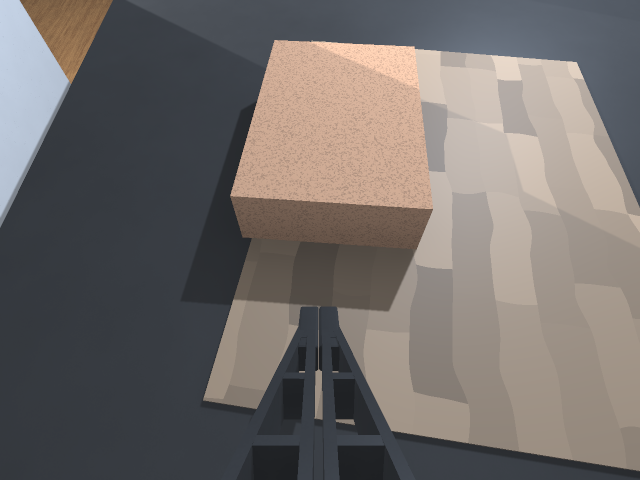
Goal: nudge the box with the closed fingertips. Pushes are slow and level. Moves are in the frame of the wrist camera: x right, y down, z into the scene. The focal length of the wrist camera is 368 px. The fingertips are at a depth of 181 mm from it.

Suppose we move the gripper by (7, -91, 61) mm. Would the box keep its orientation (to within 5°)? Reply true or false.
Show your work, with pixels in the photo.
The push goes from (318, 317) to (330, 159).
In the photo, it goes mostly up.
The center of mass is at (337, 132). Projected to the push's height, it's at (337, 120).
The push's line passes through the center of mass.
Pushing up, through the center of mass, slides it with almost no turn.
Answer: true

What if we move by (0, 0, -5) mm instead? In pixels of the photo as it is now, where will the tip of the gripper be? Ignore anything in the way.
(318, 319)

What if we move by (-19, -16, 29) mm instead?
(285, 278)
